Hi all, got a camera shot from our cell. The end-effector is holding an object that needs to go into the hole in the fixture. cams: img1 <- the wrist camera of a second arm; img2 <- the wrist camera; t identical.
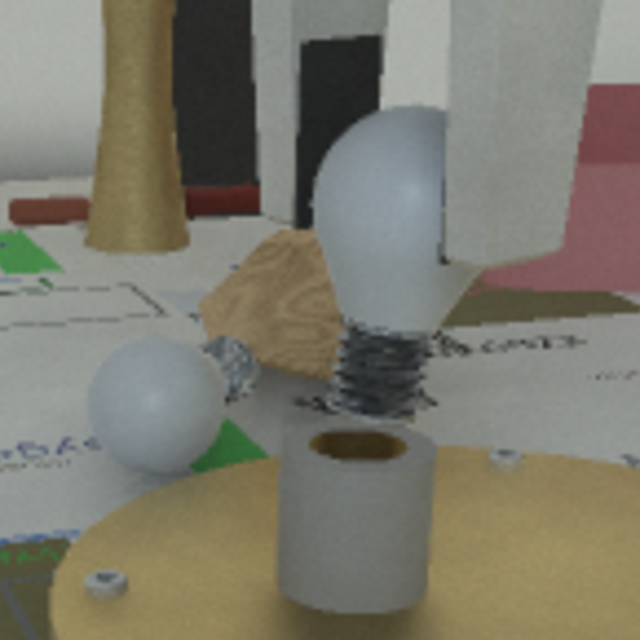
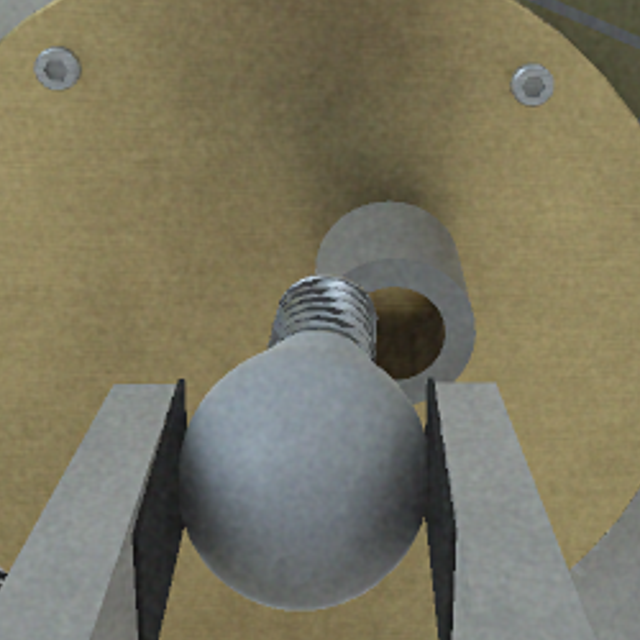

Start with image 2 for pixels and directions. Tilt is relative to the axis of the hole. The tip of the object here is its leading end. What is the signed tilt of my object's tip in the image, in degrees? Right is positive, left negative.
4°
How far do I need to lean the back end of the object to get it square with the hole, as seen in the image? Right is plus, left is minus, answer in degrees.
4°
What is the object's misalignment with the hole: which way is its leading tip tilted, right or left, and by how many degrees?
Right, 4 degrees
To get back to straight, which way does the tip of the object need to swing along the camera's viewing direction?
Away from the camera
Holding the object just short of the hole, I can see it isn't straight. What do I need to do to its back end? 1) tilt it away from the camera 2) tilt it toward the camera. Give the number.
2
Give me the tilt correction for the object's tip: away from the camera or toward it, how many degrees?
Away from the camera, 7°
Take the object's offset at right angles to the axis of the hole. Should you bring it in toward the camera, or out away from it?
Out away from it
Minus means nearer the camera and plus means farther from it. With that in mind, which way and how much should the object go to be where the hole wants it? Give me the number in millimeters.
+7 mm
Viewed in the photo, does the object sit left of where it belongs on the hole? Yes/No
Yes
